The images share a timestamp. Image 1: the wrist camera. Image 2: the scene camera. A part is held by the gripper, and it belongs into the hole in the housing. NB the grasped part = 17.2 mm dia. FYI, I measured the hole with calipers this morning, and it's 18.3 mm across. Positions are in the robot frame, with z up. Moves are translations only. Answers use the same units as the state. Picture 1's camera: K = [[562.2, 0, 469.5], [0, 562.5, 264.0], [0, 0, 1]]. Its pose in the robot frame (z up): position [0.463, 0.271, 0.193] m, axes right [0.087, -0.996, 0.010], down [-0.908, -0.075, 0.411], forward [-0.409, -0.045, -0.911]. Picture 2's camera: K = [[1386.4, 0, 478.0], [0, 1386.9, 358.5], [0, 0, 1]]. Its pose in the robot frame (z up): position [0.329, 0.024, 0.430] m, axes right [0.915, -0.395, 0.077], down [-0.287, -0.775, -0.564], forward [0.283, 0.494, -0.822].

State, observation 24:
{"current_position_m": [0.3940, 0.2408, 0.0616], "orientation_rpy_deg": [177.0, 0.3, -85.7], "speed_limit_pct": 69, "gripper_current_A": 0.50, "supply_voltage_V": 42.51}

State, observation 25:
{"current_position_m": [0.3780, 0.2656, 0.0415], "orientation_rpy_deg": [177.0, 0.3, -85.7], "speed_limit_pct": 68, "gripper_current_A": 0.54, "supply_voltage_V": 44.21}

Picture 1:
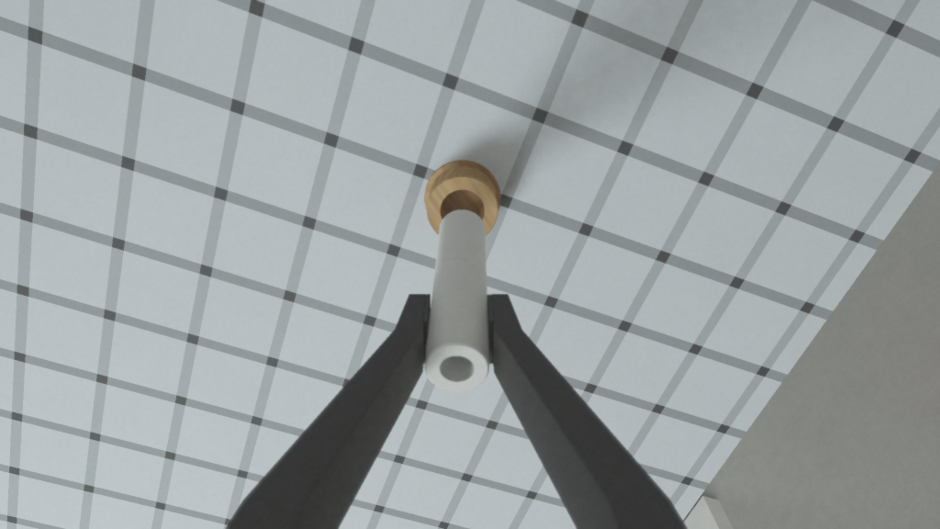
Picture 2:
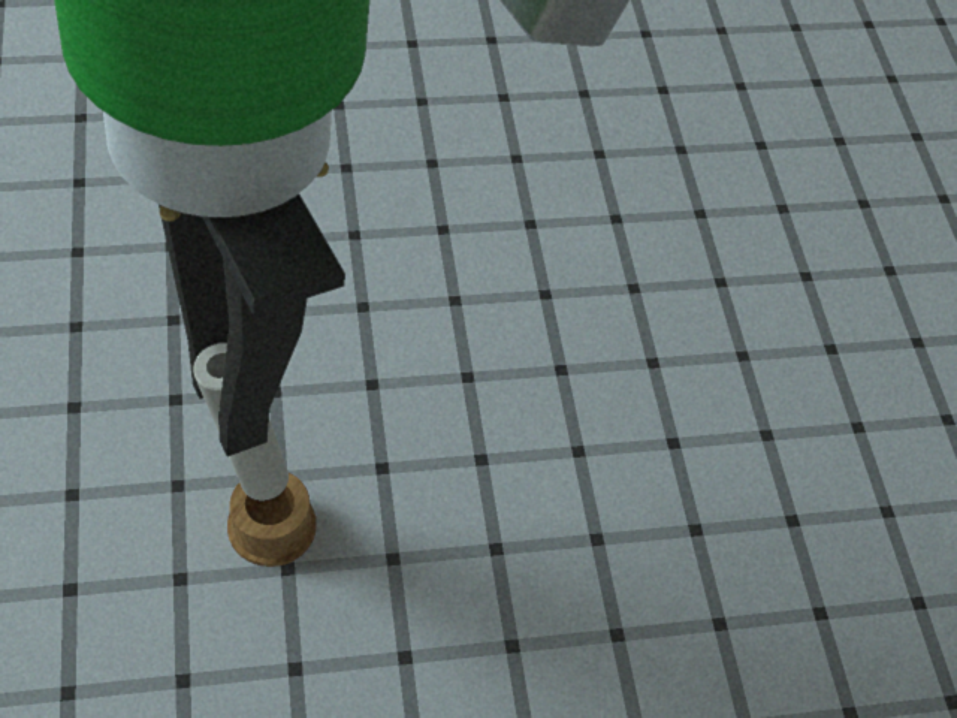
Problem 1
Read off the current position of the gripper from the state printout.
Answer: [0.3780, 0.2656, 0.0415]
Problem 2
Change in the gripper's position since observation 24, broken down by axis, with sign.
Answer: [-0.0160, 0.0248, -0.0201]
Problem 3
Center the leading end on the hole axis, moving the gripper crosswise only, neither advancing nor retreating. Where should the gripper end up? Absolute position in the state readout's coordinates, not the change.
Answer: [0.3790, 0.2656, 0.0415]
